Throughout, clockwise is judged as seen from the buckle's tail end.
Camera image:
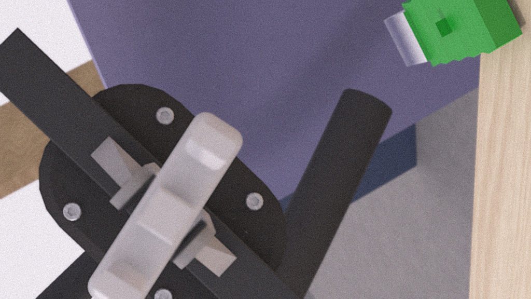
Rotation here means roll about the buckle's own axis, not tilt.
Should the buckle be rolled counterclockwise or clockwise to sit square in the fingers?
counterclockwise
